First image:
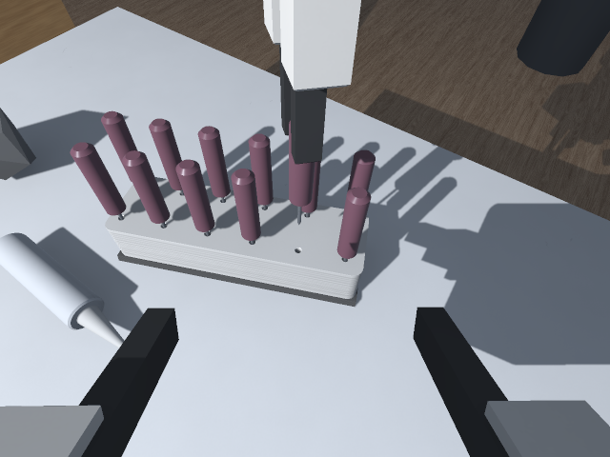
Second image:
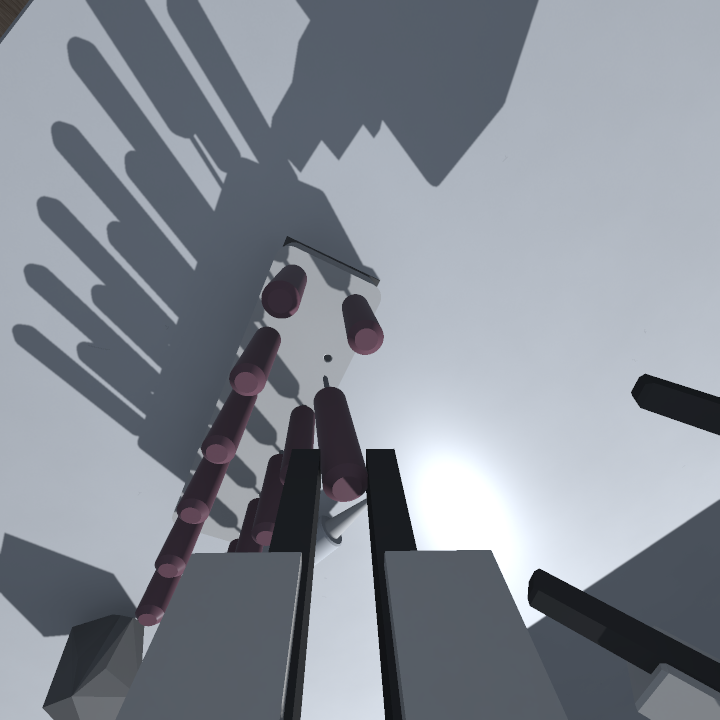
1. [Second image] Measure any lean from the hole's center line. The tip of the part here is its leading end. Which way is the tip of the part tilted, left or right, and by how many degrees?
Left, 4 degrees

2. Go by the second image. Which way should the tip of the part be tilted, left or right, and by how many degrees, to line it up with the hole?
Right, 4 degrees

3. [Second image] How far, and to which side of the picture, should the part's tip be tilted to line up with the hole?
4° to the right

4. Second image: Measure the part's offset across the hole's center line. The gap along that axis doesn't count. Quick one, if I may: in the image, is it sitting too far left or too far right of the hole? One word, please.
left

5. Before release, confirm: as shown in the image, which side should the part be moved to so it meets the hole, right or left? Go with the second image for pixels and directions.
Right
